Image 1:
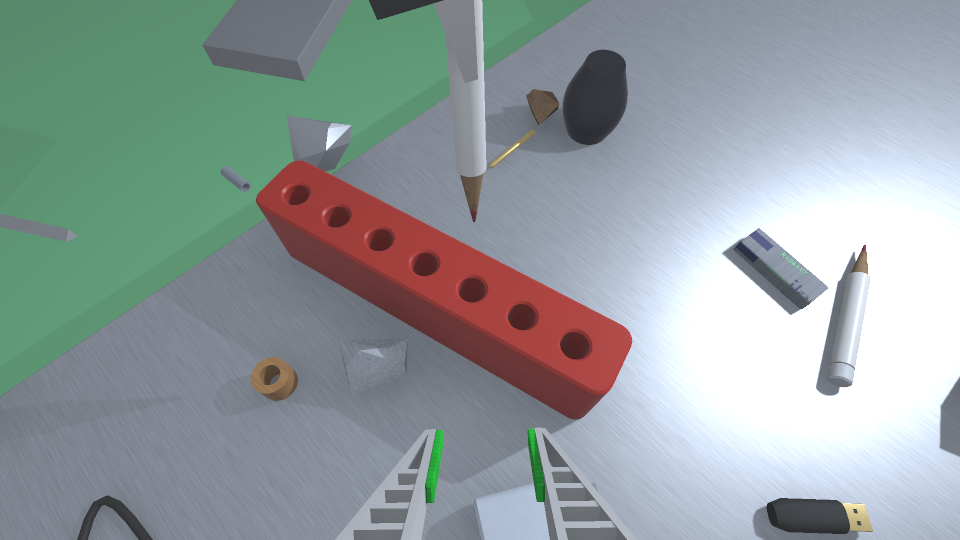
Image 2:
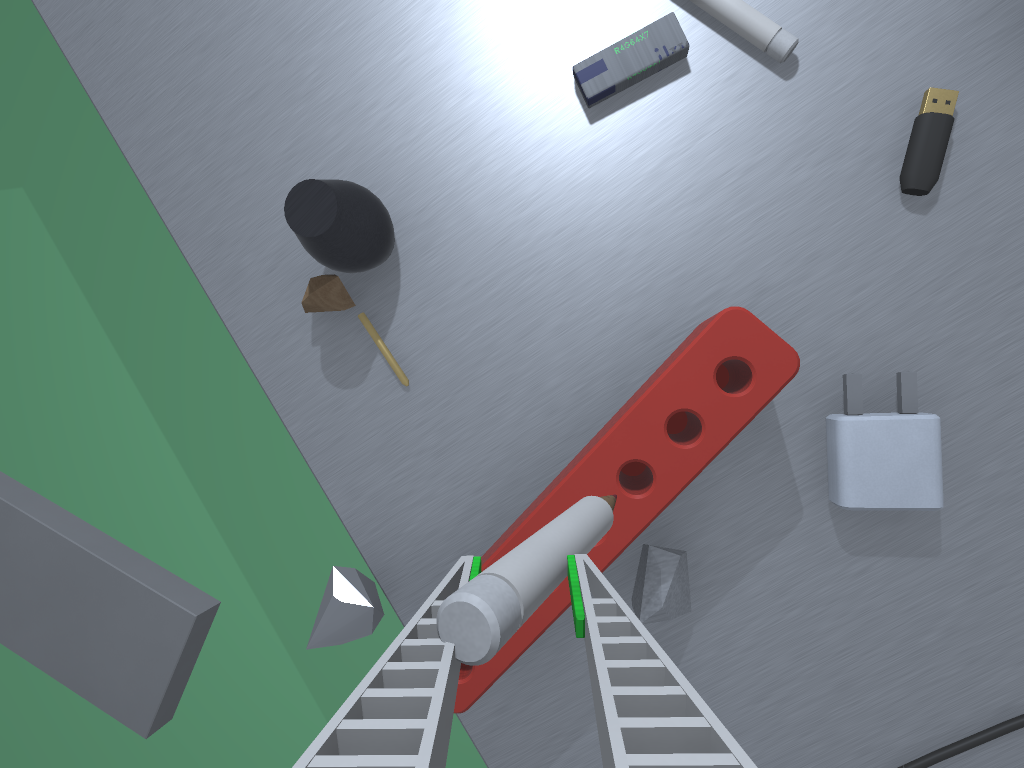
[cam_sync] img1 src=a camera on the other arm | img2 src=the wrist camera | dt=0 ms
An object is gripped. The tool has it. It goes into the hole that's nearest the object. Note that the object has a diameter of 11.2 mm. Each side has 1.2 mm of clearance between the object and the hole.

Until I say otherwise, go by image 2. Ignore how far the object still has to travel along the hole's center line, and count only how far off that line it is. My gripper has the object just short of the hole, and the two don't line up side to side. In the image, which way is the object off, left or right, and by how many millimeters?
Left, 8.5 mm

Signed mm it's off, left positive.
8.5 mm

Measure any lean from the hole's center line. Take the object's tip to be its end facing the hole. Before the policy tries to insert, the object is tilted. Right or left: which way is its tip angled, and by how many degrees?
Right, 13 degrees

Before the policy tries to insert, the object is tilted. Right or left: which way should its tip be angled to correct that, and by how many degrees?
Left, 13 degrees

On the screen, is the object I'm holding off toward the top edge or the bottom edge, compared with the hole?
top

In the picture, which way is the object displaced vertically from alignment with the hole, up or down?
Up
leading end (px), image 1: (474, 221)
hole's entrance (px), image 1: (471, 288)
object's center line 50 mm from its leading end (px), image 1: (468, 110)
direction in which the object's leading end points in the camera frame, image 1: [0.04, 0.66, 0.75]
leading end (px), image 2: (615, 496)
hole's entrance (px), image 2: (636, 479)
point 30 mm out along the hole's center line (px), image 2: (639, 495)
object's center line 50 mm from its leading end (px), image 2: (567, 538)
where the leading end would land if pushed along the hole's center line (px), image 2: (614, 472)
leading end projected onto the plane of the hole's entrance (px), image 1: (473, 272)
